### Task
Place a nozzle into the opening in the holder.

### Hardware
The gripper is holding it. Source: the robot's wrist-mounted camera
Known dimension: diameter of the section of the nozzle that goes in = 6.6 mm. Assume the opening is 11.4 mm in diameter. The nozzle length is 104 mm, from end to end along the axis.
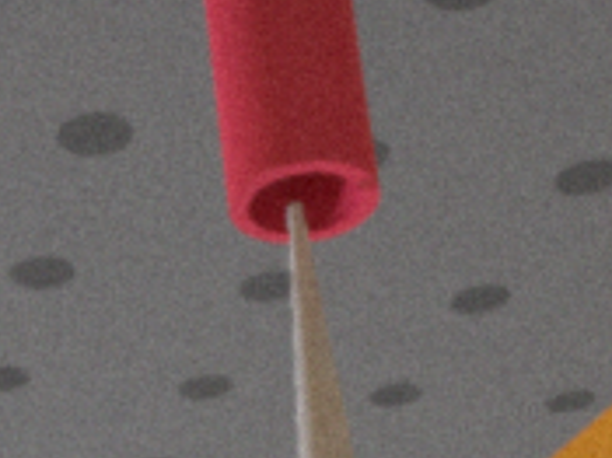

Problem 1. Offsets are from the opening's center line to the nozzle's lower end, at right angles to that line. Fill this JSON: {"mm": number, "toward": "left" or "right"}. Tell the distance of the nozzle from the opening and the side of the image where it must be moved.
{"mm": 1.0, "toward": "right"}
